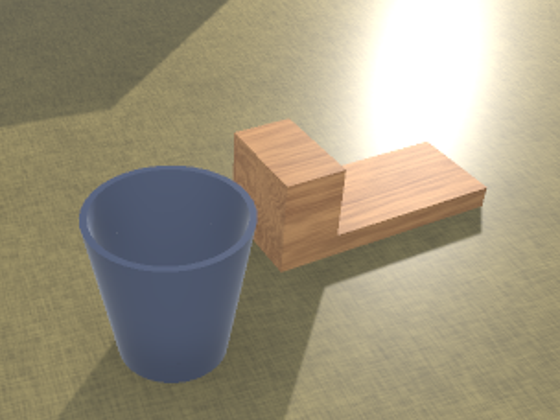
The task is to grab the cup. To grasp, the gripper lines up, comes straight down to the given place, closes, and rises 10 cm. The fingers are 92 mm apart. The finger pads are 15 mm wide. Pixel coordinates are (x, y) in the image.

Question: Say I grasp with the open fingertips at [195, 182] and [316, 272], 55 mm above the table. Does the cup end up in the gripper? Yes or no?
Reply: No
